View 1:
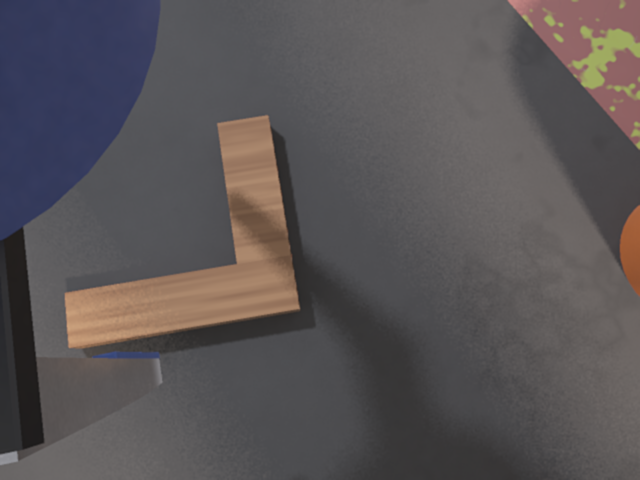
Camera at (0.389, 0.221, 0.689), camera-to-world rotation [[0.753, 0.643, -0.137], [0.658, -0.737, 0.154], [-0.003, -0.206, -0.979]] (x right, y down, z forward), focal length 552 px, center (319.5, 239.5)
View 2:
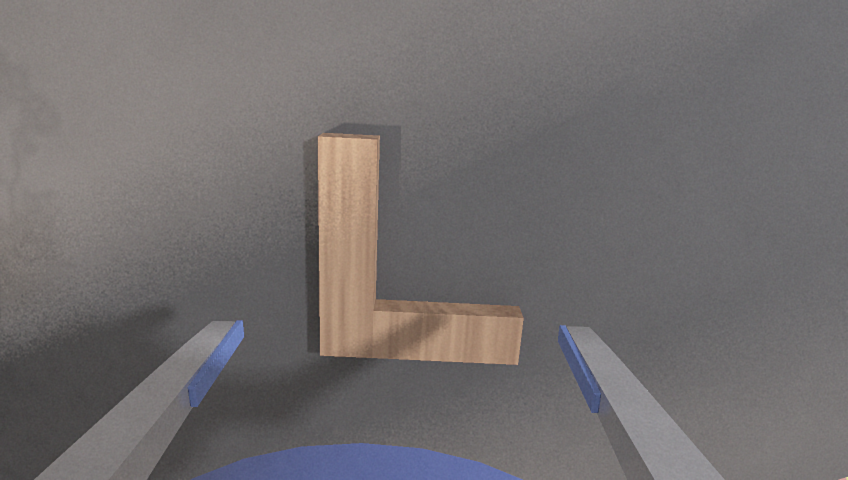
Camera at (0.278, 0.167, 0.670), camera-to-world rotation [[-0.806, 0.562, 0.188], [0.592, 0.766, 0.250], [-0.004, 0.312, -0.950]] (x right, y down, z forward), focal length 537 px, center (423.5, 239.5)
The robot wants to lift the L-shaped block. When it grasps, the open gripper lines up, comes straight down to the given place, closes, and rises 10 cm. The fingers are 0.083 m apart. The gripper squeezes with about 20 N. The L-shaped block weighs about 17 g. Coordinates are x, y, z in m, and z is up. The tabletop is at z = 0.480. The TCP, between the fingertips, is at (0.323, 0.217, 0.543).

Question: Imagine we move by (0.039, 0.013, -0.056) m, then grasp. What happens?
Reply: A finger hits the L-shaped block on the way in.

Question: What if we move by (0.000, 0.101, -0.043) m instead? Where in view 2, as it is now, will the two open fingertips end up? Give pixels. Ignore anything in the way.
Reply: (456, 466) and (671, 469)

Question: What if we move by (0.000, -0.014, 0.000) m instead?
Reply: (207, 289) and (529, 294)
